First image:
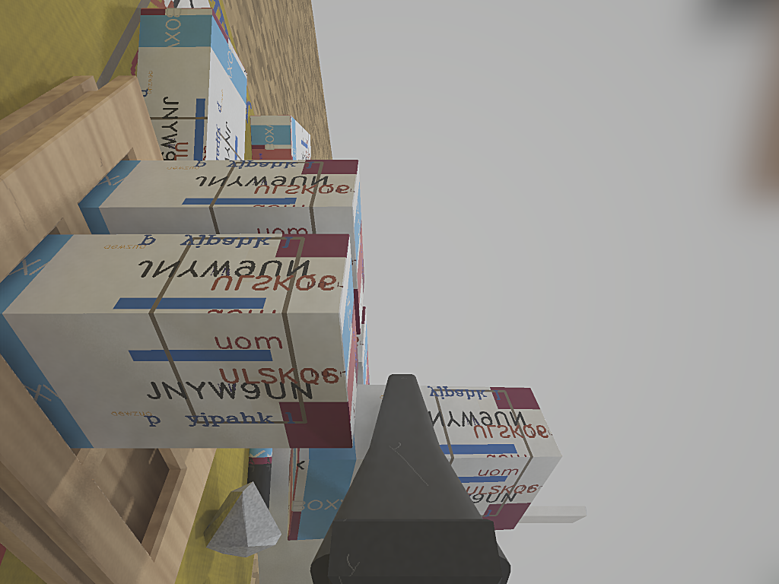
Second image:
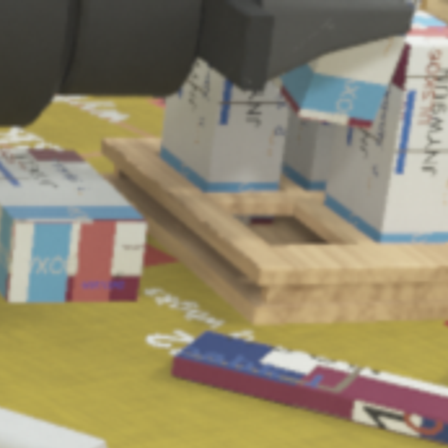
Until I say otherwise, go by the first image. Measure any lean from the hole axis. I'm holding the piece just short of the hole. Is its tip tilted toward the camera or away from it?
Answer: Toward the camera.
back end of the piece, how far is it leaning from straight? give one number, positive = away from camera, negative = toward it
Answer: +14°
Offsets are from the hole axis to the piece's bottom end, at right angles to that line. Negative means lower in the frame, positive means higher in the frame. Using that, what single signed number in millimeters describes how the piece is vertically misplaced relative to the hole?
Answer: +2.0 mm
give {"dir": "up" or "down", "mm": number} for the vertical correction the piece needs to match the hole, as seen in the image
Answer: {"dir": "down", "mm": 2.0}
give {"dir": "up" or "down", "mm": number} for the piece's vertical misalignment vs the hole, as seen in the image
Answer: {"dir": "up", "mm": 2.0}
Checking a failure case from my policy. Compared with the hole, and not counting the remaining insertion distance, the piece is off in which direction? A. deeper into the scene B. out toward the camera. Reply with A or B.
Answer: A
